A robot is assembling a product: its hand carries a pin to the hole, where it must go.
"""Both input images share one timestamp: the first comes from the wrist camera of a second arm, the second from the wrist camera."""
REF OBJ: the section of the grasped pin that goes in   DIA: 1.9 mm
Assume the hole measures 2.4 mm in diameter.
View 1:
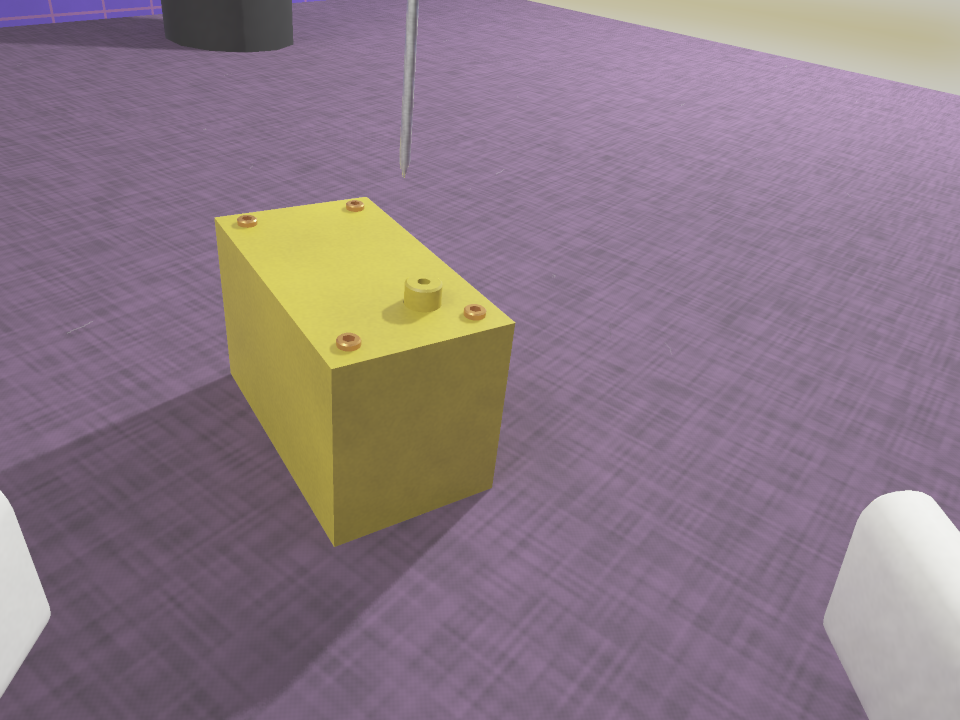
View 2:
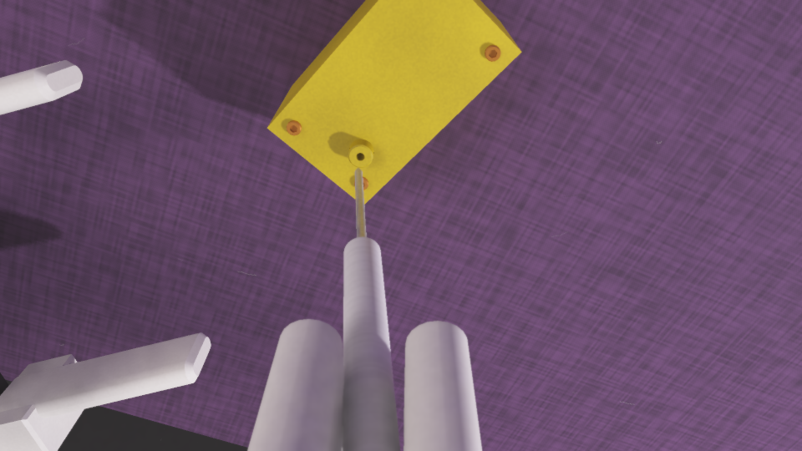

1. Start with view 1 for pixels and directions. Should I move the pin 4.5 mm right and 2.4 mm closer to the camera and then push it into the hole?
No. Swing the pin's back end 5° closer to the camera, pivoting on its leading end. Then make that move, and push it straight in.
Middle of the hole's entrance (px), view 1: (423, 281)
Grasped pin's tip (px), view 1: (403, 178)
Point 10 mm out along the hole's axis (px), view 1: (426, 231)
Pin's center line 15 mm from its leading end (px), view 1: (408, 87)
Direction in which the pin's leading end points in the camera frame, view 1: [-0.10, 0.88, 0.47]
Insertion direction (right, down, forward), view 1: [-0.09, 0.83, 0.55]
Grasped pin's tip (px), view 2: (358, 167)
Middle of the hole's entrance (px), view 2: (360, 156)
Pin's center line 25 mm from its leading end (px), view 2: (360, 213)
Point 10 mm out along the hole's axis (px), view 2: (357, 171)
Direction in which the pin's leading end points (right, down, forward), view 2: [-0.09, -0.48, 0.87]
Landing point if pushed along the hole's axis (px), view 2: (363, 140)
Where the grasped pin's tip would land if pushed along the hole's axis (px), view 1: (399, 273)
